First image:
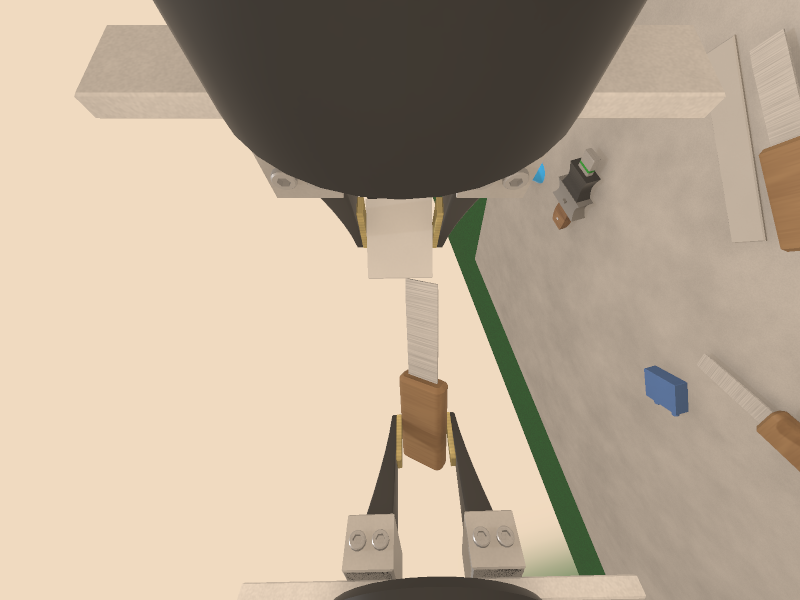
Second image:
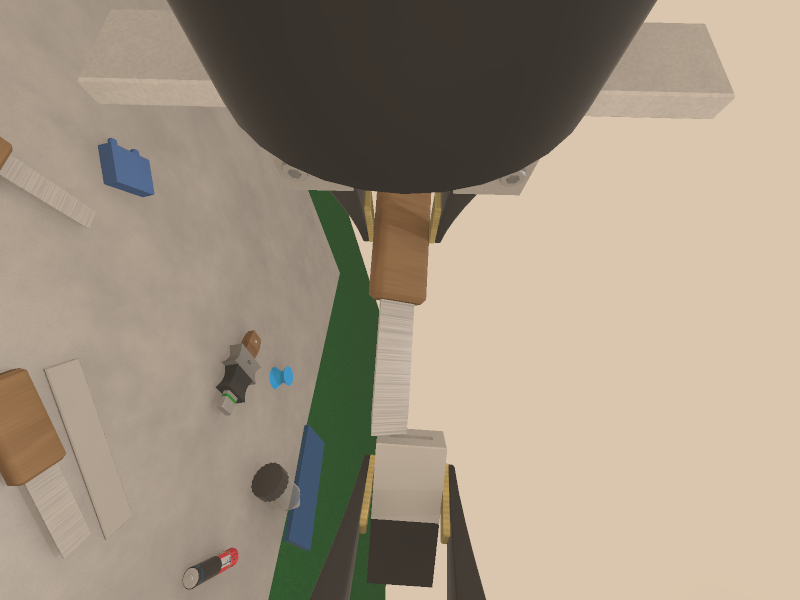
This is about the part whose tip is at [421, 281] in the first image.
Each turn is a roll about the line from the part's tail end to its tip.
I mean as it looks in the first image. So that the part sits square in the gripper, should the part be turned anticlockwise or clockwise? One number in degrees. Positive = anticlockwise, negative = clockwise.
31

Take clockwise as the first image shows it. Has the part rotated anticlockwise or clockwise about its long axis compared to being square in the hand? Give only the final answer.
clockwise

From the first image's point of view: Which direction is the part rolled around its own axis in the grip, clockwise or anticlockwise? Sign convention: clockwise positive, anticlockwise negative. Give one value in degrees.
31
